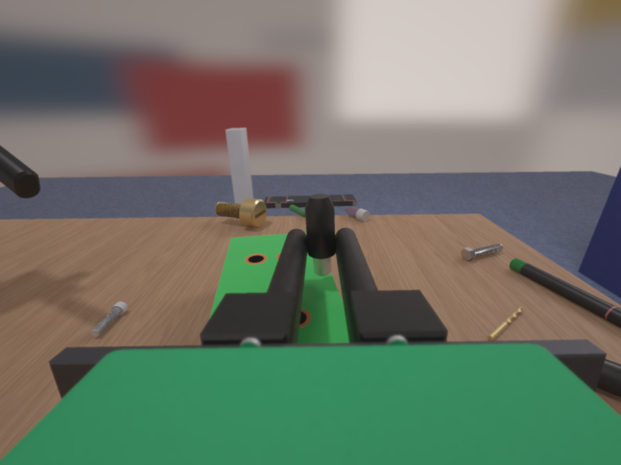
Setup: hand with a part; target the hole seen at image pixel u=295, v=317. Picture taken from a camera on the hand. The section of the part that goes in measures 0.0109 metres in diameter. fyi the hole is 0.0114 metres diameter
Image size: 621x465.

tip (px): [322, 273]
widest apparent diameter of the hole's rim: 22 px
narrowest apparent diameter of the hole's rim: 15 px
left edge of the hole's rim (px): [285, 318]
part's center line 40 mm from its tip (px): [319, 210]
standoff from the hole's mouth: 7.0 mm
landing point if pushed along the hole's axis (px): [322, 282]
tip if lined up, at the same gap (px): [295, 306]
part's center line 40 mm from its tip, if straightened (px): [322, 211]
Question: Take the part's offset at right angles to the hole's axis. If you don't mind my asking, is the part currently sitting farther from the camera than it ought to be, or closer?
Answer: farther
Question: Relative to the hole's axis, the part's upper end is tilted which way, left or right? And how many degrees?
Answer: left, 2 deg
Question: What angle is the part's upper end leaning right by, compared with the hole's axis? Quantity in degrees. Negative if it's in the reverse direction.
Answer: -2
